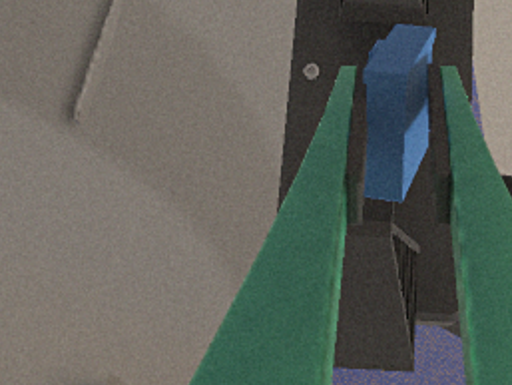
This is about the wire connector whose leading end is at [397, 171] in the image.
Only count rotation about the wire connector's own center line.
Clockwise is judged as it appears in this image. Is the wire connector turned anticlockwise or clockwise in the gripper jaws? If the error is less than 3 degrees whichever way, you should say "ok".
Clockwise
